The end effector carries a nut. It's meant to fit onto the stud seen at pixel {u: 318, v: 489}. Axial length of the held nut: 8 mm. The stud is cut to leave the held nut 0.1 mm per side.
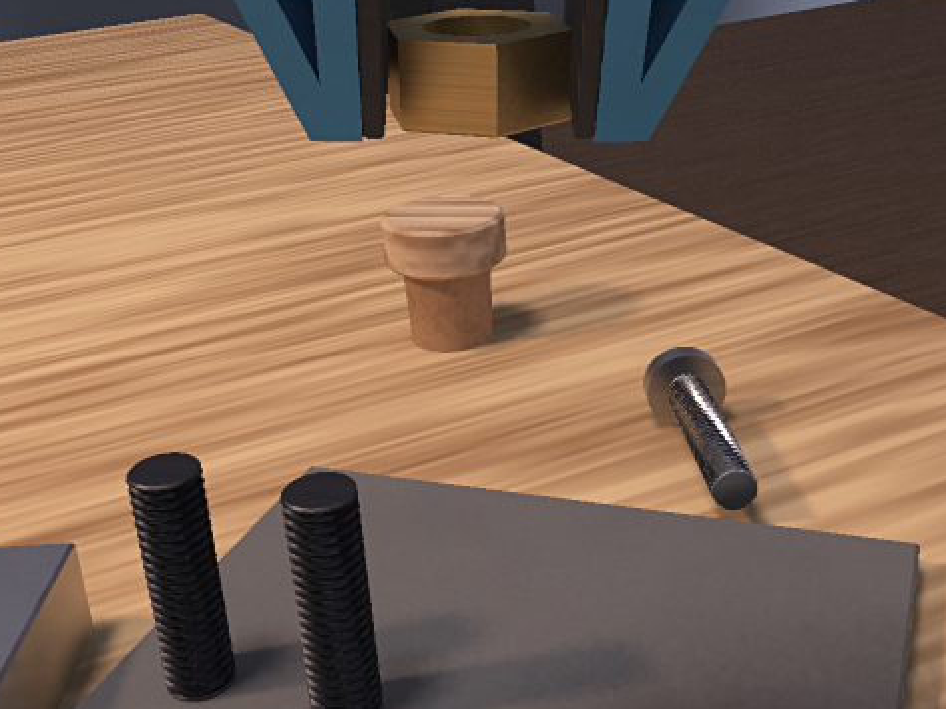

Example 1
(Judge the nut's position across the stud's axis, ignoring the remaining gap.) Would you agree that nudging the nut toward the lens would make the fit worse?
Yes
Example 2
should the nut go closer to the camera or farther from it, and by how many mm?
farther from the camera, 20.4 mm
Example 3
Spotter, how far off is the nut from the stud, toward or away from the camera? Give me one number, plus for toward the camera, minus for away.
+20.4 mm
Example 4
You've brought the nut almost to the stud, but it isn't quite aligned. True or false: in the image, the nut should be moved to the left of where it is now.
True
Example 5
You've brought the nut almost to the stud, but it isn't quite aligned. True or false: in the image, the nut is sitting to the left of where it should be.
False
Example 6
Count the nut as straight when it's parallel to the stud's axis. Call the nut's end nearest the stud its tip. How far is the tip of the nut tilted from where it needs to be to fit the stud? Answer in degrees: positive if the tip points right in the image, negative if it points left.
-3°
